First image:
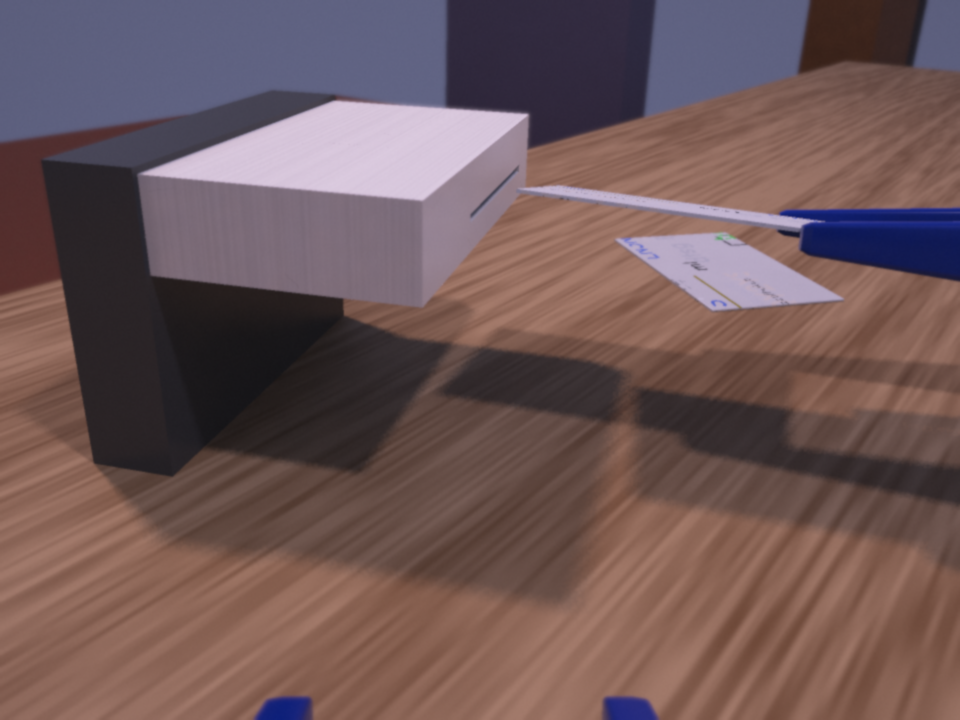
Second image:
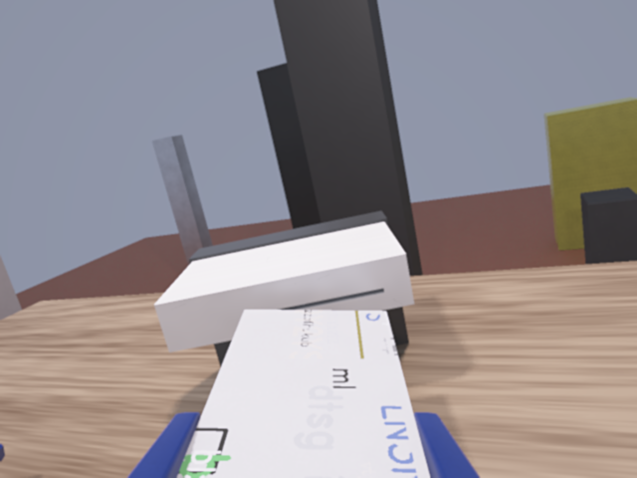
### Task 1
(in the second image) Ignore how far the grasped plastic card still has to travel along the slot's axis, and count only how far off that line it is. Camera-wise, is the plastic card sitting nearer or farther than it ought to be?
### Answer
nearer

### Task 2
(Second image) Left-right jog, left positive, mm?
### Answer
-0.9 mm

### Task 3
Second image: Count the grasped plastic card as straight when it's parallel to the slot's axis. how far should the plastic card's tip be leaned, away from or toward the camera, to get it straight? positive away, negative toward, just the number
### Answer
+2.7°

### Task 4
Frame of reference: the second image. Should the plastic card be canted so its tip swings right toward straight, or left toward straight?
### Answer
Left

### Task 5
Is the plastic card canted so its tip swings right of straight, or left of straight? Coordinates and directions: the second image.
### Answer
Right

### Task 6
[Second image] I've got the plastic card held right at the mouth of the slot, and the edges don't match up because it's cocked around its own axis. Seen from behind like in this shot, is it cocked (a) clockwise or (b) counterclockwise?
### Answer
a
